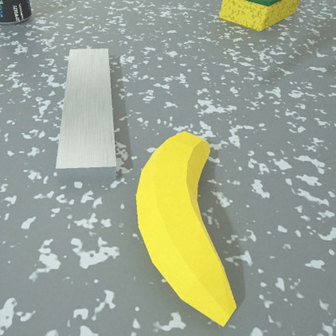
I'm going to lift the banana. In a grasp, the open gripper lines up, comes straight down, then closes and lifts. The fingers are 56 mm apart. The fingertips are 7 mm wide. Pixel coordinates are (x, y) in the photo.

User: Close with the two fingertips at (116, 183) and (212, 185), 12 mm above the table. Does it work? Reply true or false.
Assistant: true
